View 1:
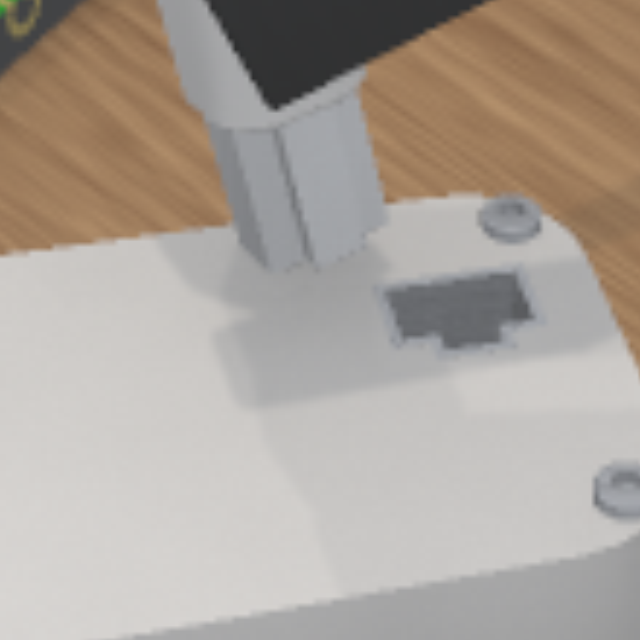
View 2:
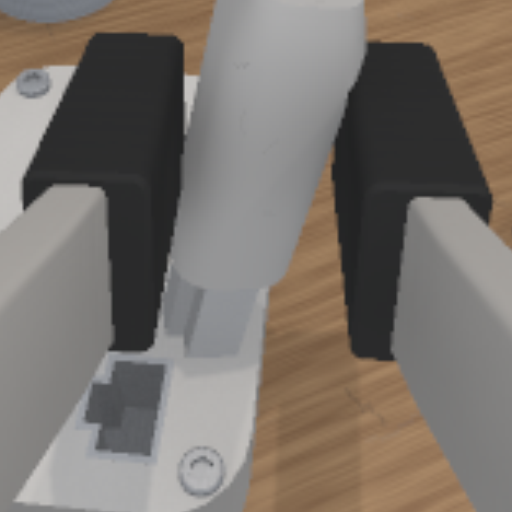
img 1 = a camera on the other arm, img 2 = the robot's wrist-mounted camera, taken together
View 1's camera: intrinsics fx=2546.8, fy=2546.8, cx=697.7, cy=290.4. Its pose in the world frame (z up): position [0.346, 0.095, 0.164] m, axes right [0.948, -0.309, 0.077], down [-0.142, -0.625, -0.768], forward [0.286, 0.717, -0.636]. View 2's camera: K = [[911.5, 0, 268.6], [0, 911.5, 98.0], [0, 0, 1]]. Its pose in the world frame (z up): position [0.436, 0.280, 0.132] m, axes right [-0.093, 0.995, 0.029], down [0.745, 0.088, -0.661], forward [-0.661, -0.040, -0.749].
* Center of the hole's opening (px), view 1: (459, 305)
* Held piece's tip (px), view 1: (315, 236)
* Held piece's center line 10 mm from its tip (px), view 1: (289, 138)
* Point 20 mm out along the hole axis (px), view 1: (463, 121)
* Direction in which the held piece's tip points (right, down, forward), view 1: [0.14, 0.83, 0.54]
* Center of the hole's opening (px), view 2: (131, 406)
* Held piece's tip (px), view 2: (205, 320)
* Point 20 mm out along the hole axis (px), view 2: (116, 332)
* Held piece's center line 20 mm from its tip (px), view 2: (234, 218)
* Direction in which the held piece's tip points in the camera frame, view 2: [-0.22, 0.75, 0.62]
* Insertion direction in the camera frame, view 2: [-0.03, 0.66, 0.75]
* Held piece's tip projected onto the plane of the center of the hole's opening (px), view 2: (205, 332)
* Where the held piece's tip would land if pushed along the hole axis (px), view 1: (316, 267)
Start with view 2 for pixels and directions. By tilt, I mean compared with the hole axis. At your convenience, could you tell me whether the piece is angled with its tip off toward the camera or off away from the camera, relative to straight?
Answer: Toward
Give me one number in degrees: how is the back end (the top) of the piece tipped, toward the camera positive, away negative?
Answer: -7°
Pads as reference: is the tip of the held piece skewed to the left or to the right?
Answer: Left
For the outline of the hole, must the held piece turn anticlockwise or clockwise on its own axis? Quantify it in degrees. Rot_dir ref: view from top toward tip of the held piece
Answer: Clockwise, 16°
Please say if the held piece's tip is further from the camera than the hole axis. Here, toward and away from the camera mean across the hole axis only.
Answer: Yes
